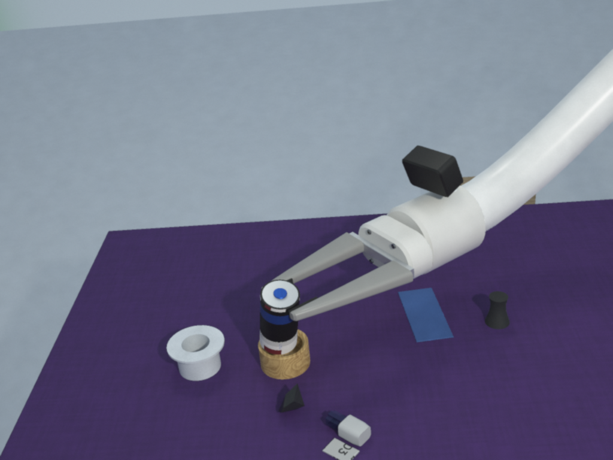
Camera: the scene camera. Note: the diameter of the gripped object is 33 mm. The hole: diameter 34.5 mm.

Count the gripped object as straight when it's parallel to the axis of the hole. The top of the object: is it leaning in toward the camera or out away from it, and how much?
In toward the camera, 15 degrees
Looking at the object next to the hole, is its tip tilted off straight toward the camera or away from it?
Its tip is tilted off away from the camera.
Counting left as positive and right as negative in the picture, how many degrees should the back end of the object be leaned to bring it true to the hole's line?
6°
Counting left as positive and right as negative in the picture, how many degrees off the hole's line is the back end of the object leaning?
-6°
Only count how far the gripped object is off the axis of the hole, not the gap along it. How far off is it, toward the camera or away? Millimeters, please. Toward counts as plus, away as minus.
+2.4 mm
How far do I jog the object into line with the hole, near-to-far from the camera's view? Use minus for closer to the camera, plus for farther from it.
+2.4 mm
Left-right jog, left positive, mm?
-3.9 mm
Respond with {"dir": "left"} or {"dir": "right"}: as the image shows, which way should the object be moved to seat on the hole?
{"dir": "right"}
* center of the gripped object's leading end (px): [278, 339]
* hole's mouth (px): [283, 342]
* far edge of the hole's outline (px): [281, 330]
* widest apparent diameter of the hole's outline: 39 px
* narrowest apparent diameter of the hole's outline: 24 px
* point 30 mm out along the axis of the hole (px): [279, 315]
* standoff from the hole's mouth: 5.7 mm
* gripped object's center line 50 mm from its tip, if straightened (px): [272, 293]
